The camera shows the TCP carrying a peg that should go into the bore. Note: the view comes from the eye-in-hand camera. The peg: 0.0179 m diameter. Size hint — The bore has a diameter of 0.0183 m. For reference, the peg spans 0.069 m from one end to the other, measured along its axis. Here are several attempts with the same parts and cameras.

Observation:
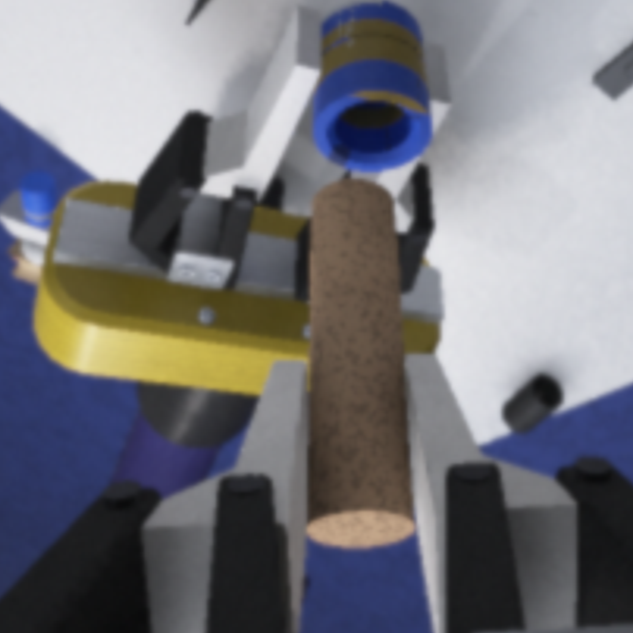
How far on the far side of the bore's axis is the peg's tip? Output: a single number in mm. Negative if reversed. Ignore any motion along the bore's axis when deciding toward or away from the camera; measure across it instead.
-1.6

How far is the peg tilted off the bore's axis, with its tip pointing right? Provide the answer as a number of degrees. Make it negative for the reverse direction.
+0.6

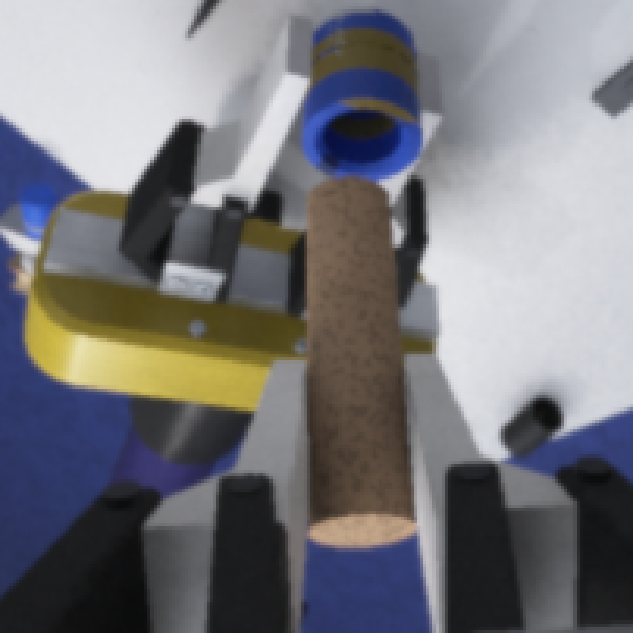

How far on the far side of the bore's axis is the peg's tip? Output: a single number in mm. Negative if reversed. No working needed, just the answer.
-1.8

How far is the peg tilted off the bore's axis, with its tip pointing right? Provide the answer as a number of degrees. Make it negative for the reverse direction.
-1.6

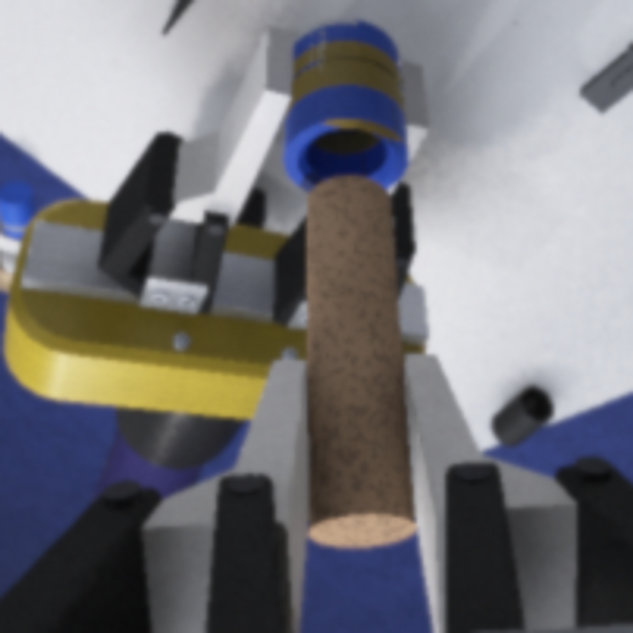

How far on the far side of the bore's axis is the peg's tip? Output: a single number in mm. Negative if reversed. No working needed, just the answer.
0.0

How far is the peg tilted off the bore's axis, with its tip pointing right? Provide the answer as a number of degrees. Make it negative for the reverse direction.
0.0

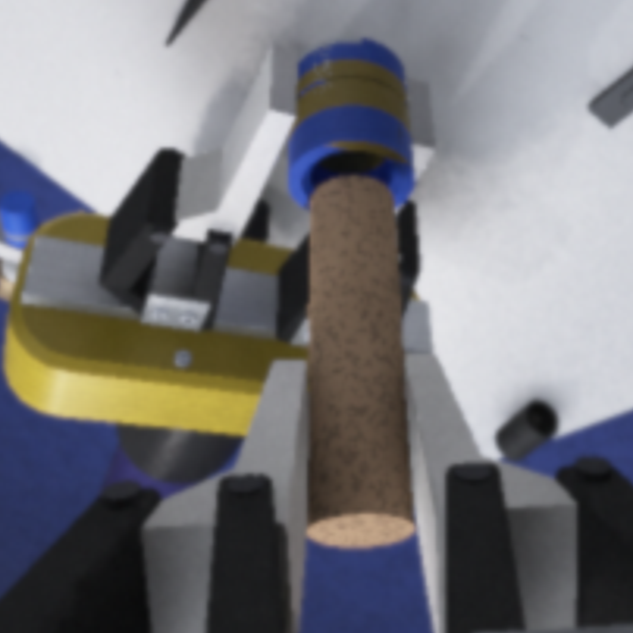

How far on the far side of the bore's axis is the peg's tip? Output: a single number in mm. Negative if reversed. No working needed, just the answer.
0.0

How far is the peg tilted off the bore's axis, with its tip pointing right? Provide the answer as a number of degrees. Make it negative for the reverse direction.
+0.4

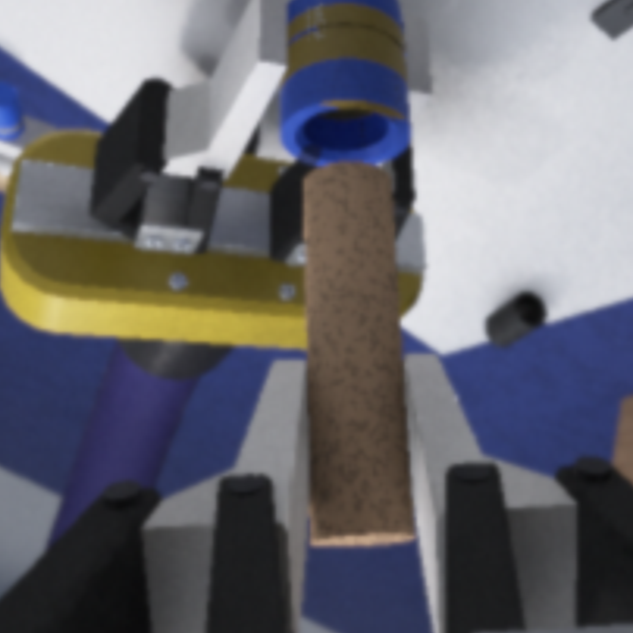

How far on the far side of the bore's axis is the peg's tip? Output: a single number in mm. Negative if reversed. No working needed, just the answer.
-0.1

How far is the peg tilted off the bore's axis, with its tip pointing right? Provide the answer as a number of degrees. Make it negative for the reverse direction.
0.0

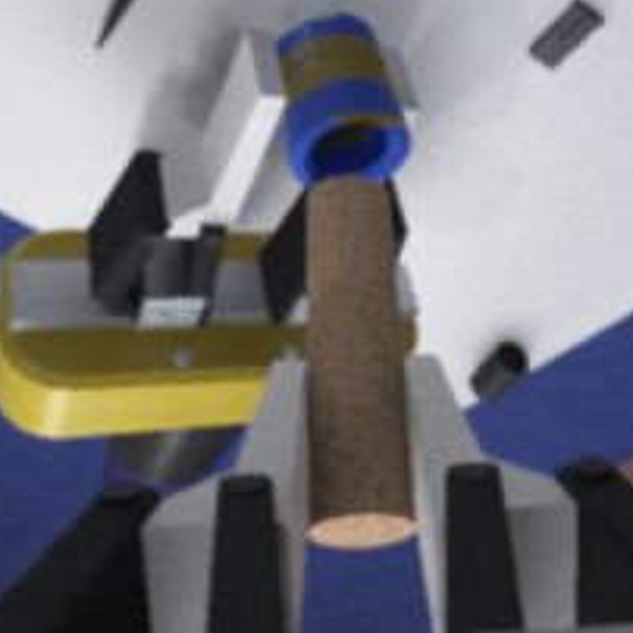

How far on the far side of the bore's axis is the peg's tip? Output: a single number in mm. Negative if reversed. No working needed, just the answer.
-0.6

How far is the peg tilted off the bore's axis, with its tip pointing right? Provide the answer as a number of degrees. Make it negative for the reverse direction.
+10.4
